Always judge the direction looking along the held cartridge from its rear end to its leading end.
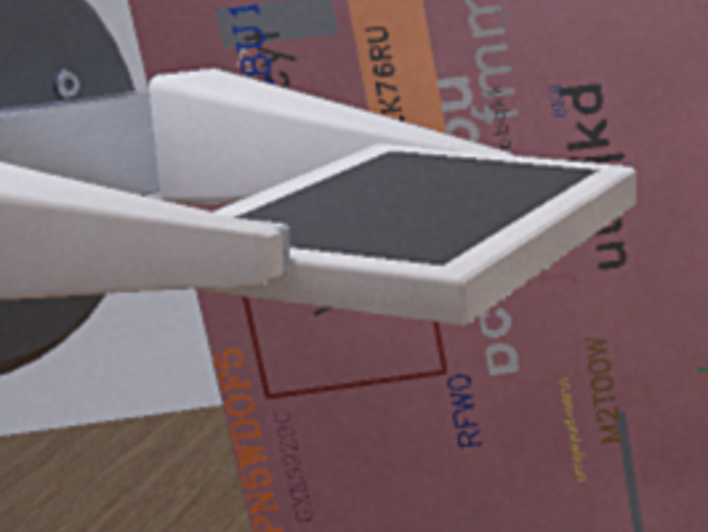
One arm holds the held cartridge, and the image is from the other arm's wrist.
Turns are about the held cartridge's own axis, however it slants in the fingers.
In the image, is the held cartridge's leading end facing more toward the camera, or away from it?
Toward
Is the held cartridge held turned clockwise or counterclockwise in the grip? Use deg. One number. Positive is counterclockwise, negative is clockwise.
-6
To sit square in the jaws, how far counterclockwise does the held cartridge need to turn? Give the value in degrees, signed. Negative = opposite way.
+6
